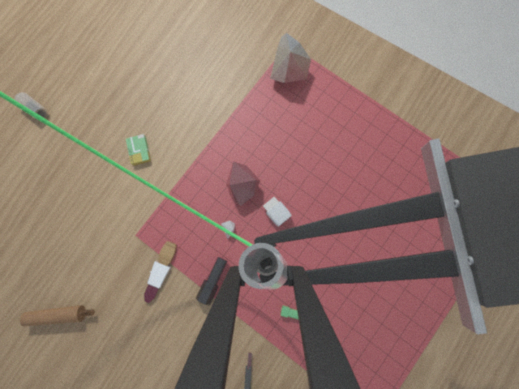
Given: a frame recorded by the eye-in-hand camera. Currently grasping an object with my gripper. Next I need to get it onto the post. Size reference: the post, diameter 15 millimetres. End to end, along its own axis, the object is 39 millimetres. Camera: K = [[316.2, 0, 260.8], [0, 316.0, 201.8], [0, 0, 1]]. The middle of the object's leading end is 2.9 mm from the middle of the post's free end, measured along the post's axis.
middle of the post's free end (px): [266, 262]
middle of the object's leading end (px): [270, 271]
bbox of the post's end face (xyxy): [256, 252, 276, 273]
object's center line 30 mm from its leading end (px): [263, 266]
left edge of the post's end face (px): [256, 262]
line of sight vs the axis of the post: 3.1°
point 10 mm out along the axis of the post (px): [265, 263]
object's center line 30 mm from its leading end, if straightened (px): [269, 275]
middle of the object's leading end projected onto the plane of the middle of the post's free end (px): [271, 270]
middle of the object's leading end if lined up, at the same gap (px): [266, 263]
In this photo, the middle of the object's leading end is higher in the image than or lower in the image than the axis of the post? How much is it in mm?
lower, 4.4 mm
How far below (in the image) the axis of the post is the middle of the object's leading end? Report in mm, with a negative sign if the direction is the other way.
4.4
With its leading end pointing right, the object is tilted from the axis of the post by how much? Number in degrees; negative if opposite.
5.7
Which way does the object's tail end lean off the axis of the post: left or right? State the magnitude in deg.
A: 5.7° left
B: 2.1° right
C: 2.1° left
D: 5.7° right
A
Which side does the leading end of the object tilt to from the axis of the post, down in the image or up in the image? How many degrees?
down, 7.6°
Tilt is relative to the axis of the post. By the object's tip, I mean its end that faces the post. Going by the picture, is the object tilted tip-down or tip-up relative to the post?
tip-down
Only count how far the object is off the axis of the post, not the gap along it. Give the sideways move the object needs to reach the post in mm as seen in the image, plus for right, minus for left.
-2.7 mm
